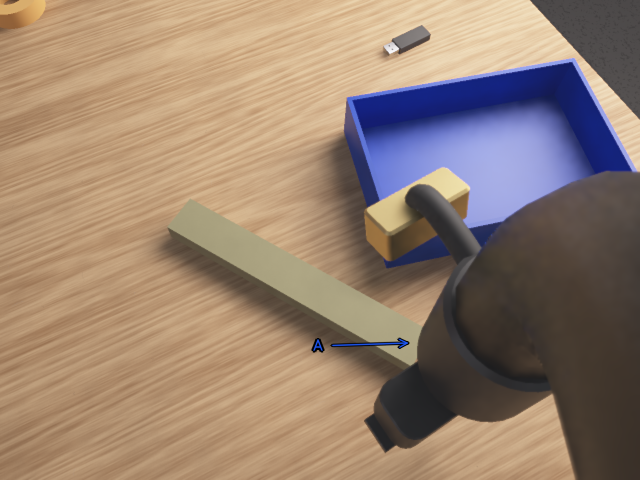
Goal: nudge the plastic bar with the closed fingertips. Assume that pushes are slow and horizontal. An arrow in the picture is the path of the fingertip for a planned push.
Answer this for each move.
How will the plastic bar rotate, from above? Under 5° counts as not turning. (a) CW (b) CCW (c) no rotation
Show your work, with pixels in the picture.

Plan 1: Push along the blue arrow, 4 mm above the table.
Center of mass: (294, 281)
Path: (332, 345) to (407, 343)
Looking along the push, its line passes 53 mm right of the center of mass.
Pushing on the right turns it counterclockwise.
Answer: b
